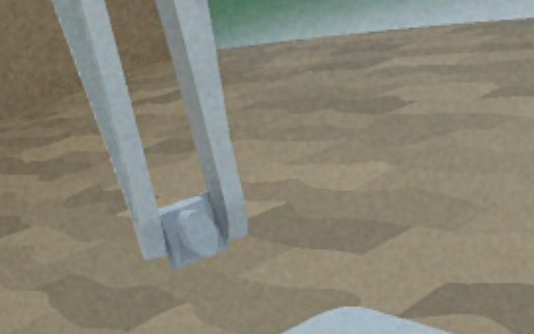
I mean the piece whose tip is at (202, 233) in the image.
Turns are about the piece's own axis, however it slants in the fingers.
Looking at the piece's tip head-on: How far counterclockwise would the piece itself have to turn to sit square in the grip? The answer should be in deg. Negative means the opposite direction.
-7
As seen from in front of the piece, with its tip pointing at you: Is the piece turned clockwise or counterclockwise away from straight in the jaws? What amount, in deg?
Counterclockwise, 7°
